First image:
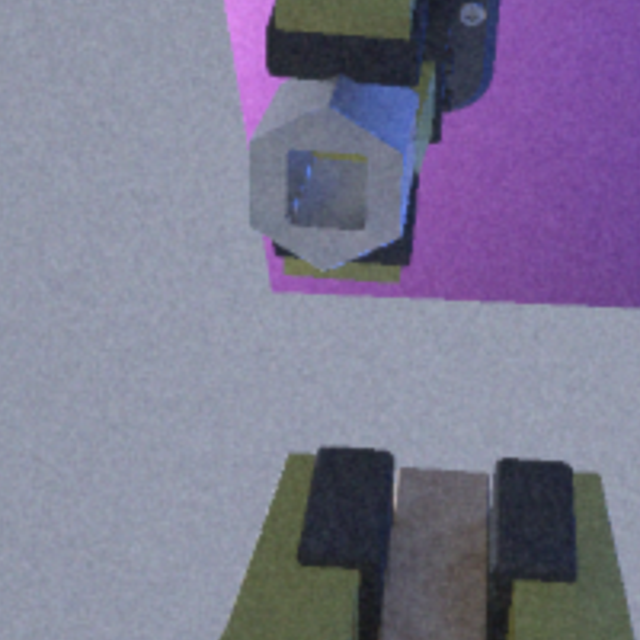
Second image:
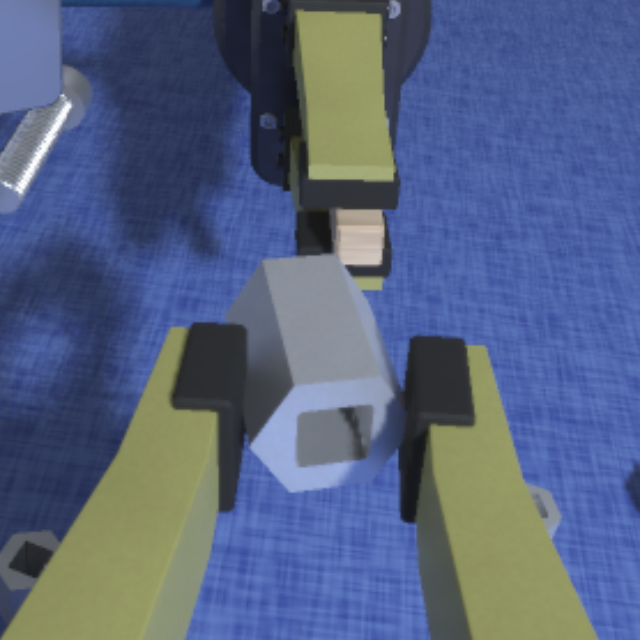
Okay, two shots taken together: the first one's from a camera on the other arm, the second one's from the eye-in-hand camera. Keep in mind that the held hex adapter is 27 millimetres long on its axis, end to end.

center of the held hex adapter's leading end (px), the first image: (326, 190)
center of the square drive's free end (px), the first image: (442, 499)
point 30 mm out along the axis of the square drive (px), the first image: (453, 335)
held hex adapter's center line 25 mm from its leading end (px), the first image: (346, 130)
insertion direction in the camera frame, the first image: [-0.02, 0.58, -0.82]
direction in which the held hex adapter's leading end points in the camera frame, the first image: [-0.01, 0.44, -0.90]
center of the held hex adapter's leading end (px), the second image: (297, 306)
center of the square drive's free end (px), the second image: (359, 248)
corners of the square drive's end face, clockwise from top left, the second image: (340, 231), (381, 231), (377, 265), (338, 264)
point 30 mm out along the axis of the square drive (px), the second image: (372, 349)
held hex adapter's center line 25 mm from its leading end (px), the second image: (331, 425)
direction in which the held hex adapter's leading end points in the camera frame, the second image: [-0.21, -0.53, 0.82]
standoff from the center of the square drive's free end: 39.6 mm
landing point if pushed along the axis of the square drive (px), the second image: (293, 173)
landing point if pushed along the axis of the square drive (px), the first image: (279, 383)
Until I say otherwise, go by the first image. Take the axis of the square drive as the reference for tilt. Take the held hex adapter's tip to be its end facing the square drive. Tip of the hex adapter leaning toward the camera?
Yes
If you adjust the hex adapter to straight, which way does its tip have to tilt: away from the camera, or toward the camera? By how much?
Away from the camera, 8.9 degrees
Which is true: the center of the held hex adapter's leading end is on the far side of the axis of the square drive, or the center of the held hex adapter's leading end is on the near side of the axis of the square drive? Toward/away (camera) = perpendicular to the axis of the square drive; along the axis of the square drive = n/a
near side
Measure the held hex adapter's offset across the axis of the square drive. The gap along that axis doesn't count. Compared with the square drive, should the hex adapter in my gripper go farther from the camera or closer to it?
It should go farther from the camera.
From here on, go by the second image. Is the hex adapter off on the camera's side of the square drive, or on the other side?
the camera's side
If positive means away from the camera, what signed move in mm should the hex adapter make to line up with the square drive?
+18.3 mm
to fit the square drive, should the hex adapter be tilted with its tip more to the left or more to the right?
right
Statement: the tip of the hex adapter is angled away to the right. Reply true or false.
false
